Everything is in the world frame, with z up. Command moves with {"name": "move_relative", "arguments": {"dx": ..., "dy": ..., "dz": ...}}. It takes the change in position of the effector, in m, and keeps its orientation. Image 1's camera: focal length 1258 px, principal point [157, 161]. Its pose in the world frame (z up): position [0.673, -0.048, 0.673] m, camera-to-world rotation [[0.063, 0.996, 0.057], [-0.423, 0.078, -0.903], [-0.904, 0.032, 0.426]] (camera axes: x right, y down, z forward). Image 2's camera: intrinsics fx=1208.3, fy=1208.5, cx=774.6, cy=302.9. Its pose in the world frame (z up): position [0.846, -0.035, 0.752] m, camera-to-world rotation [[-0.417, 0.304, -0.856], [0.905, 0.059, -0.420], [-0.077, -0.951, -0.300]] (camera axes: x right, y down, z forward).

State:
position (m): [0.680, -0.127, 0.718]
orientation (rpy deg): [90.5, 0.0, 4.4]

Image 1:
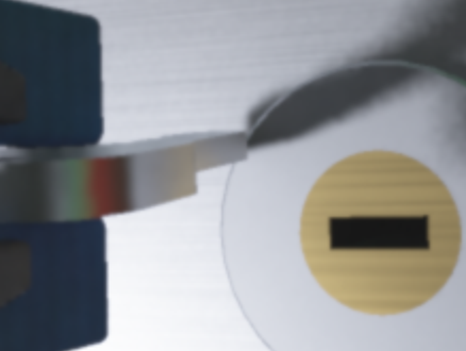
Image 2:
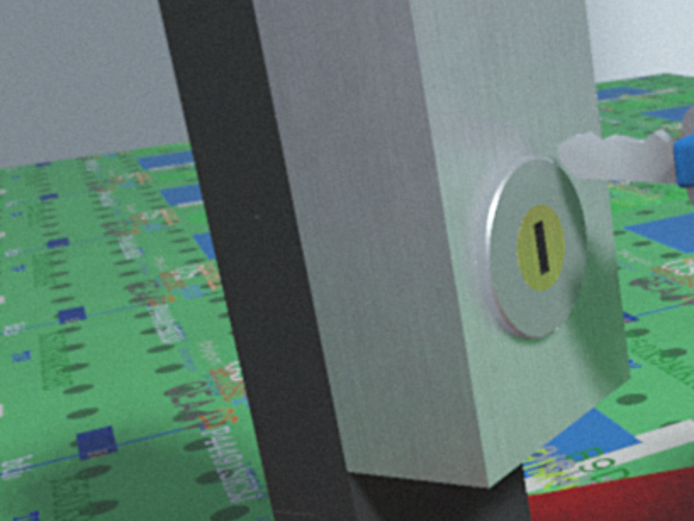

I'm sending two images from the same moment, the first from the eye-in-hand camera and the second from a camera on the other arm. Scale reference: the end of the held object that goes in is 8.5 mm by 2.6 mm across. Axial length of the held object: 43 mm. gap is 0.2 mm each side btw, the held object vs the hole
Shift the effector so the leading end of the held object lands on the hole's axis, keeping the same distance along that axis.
{"name": "move_relative", "arguments": {"dx": 0.008, "dy": 0.000, "dz": -0.015}}
